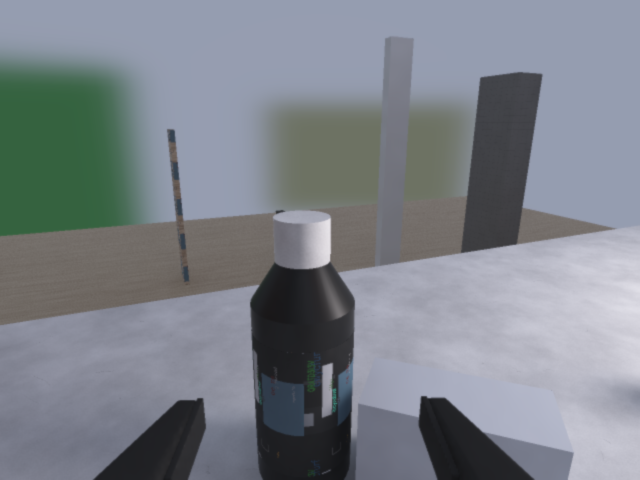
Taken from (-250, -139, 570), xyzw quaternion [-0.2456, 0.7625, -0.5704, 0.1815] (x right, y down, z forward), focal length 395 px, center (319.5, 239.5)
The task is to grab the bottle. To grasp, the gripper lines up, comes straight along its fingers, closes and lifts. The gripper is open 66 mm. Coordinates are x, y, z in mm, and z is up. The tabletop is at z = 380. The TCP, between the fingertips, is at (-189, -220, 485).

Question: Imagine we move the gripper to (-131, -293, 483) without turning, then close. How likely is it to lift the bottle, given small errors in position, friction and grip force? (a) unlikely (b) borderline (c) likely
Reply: c

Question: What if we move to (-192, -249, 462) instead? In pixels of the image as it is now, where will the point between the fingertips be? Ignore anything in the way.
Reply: (364, 421)

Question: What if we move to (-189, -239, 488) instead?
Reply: (344, 372)
